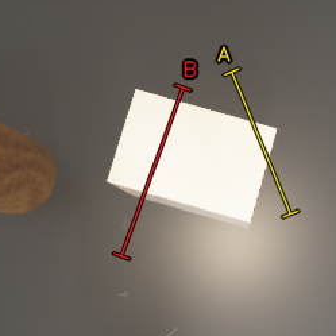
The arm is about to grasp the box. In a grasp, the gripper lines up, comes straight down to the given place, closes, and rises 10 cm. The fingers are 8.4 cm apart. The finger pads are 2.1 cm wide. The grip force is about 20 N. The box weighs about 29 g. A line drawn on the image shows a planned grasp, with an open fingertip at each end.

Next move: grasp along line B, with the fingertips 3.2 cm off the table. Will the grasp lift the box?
Yes.
